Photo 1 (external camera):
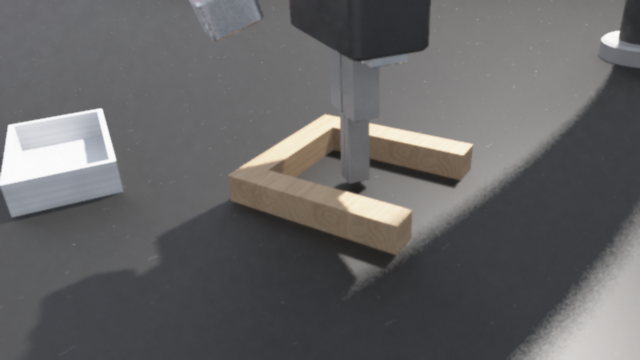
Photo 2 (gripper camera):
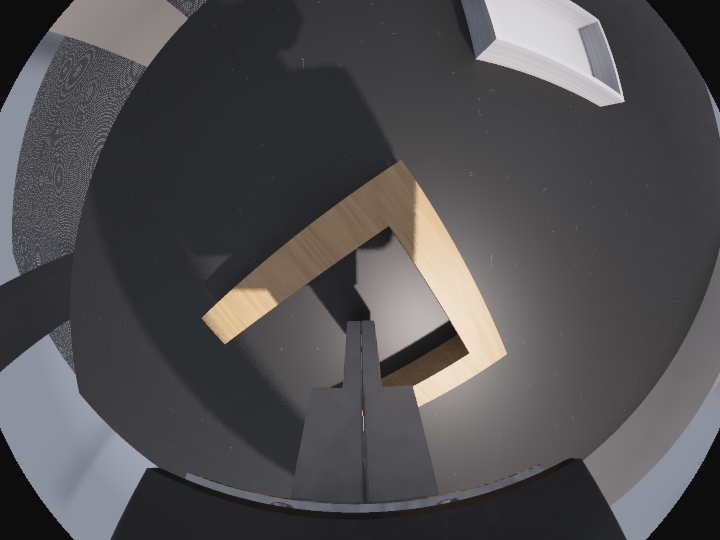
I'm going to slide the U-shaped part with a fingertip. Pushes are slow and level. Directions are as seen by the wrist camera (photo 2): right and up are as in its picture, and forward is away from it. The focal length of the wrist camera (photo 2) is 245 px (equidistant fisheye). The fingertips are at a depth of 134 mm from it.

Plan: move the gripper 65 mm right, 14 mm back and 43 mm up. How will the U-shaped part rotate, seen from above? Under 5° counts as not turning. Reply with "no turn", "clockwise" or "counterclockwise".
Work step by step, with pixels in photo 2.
The push goes from (361, 332) to (482, 254).
In photo 2, it goes mostly right.
The center of mass is at (381, 323). Projected to the push's height, it's at (380, 319).
The push's line passes through the center of mass.
Pushing right, through the center of mass, slides it with almost no turn.
Answer: no turn
